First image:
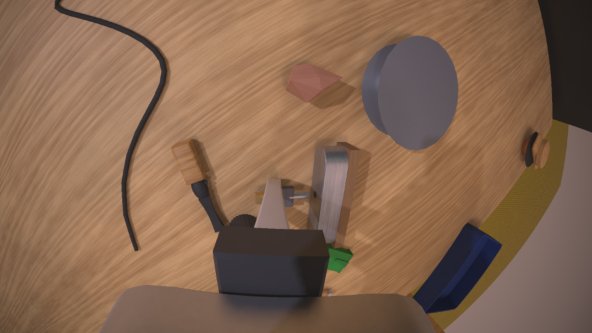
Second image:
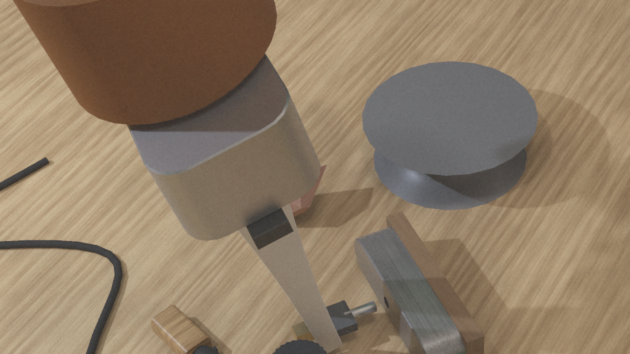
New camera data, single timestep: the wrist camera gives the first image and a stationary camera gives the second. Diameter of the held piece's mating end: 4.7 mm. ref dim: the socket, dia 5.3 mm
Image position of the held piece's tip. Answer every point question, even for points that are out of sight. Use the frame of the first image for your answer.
[308, 195]

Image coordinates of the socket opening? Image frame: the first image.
[314, 194]

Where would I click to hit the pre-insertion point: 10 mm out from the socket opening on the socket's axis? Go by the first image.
[301, 195]

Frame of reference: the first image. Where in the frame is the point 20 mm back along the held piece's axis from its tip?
[279, 196]

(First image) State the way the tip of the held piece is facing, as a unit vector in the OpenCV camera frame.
[0.96, -0.03, 0.29]

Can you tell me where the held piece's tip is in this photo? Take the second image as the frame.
[375, 306]

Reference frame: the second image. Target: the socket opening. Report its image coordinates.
[386, 302]

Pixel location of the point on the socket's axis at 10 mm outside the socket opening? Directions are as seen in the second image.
[364, 310]

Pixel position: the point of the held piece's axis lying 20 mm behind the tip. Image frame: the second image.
[330, 322]

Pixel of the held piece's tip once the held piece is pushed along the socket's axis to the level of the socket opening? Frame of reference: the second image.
[386, 302]

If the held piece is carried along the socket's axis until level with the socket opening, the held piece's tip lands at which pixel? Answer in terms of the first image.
[315, 194]
